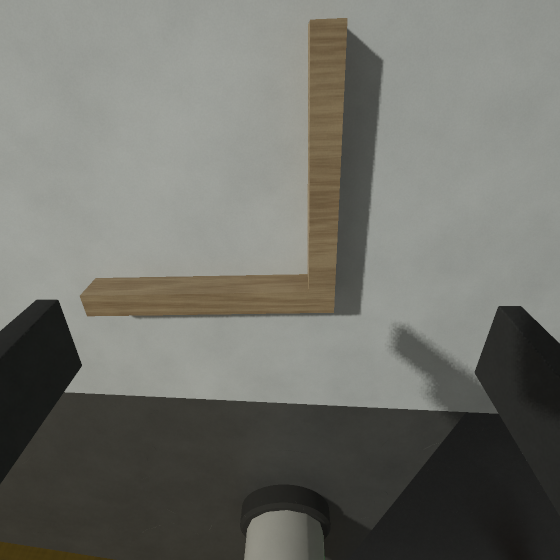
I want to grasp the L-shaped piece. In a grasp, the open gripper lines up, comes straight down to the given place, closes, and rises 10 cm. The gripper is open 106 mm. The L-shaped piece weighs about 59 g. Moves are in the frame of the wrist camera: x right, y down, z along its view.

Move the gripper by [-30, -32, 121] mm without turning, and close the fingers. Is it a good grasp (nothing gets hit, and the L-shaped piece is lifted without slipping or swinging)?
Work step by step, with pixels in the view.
Open fingertips: [137, 250] and [318, 252]
Their height above the table: 16 mm
Way in: a finger hits the L-shaped piece at [320, 239].
Answer: No.
